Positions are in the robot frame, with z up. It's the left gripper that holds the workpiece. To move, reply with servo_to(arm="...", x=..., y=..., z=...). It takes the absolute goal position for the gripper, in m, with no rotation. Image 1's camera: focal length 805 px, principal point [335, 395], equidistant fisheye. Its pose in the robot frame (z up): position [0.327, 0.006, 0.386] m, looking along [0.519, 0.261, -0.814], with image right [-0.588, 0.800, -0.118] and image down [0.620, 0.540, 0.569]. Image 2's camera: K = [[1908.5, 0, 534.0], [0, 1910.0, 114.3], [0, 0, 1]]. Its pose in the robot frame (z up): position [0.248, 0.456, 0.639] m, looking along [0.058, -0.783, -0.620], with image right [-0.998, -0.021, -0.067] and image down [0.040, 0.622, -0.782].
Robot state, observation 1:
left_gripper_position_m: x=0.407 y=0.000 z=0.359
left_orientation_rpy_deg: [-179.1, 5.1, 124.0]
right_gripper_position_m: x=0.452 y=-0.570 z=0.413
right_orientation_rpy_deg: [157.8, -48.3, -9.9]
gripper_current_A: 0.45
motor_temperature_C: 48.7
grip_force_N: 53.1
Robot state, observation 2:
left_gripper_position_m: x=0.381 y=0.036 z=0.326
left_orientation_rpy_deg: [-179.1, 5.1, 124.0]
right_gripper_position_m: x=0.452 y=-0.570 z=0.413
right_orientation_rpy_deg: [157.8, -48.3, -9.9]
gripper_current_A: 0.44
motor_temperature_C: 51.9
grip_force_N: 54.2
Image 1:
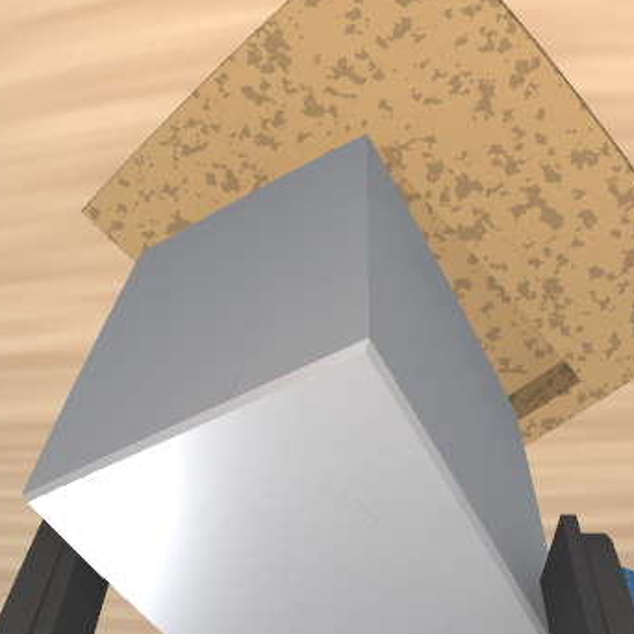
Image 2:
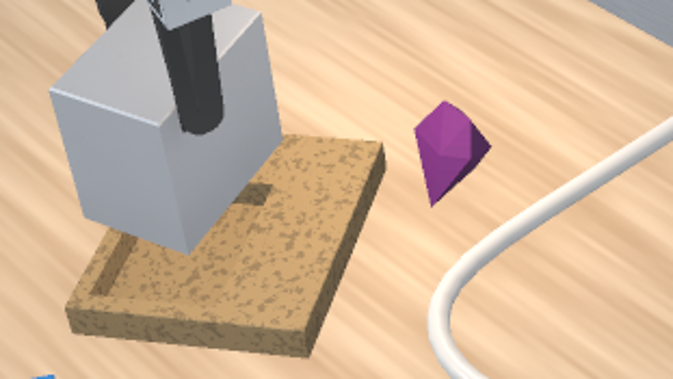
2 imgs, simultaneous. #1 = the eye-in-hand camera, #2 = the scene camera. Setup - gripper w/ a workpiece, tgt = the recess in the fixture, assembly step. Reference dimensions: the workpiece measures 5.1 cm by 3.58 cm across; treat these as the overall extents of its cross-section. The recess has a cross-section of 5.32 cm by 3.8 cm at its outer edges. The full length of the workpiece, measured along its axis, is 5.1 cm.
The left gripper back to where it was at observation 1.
servo_to(arm="left", x=0.407, y=0.000, z=0.359)

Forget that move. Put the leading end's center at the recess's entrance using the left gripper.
servo_to(arm="left", x=0.382, y=0.047, z=0.313)

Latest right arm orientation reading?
[157.8, -48.3, -9.9]
